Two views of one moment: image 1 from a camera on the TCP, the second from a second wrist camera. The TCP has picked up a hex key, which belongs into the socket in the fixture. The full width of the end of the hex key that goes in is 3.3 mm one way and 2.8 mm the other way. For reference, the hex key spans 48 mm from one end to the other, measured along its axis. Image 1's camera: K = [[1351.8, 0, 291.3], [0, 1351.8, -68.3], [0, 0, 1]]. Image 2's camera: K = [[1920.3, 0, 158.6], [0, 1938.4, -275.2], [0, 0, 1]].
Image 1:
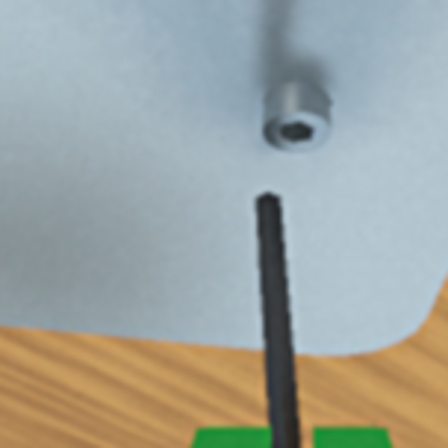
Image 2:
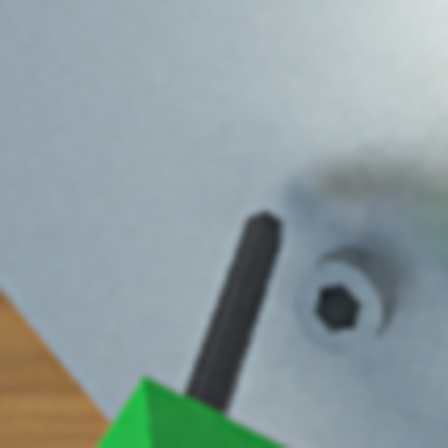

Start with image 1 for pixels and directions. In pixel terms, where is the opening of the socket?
(296, 132)

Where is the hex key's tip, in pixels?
(268, 201)

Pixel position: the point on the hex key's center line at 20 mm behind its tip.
(277, 341)

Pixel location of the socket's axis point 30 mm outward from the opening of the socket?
(294, 403)

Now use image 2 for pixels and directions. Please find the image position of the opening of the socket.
(336, 308)

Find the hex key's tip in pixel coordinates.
(265, 227)

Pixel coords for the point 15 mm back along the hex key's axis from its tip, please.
(230, 331)

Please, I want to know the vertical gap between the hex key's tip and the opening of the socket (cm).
0.4 cm

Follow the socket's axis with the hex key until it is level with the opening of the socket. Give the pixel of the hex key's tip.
(281, 216)

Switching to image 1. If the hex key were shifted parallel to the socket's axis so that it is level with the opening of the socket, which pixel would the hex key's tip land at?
(268, 174)

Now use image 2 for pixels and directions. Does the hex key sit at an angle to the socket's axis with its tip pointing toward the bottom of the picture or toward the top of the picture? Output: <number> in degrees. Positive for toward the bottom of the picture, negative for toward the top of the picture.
-12

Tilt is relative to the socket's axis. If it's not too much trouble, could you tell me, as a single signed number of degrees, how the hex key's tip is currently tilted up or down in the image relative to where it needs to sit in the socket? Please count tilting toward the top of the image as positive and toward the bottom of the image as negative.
+12°

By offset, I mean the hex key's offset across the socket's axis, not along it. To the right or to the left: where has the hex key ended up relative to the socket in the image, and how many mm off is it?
To the left, 5 mm

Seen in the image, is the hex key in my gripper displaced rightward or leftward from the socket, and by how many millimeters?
Leftward, 5 mm

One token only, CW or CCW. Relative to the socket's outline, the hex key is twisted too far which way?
CCW

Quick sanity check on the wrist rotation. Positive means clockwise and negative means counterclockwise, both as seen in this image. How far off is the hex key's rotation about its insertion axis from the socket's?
-10°

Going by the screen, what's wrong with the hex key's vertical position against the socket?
It's high

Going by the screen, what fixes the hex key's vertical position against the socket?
Bring it lower

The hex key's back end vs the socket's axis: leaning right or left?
right

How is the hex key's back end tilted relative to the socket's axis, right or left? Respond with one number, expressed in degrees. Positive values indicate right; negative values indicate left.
11

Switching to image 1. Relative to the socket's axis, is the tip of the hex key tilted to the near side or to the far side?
far side

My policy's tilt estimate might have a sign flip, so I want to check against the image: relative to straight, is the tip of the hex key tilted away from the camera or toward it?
The tip is tilted away from the camera.
